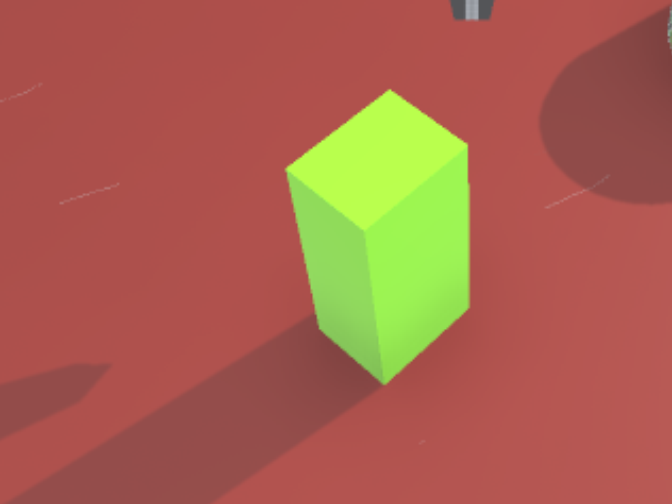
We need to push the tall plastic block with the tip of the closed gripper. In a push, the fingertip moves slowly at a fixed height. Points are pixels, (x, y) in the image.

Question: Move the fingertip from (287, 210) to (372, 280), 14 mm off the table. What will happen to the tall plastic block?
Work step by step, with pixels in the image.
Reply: In the image, it goes mostly right.
The center of mass is at (386, 245). Projected to the push's height, it's at (392, 296).
The push's line passes through the center of mass.
Pushing right, through the center of mass, slides it with almost no turn.
Answer: It slides along with almost no turn.
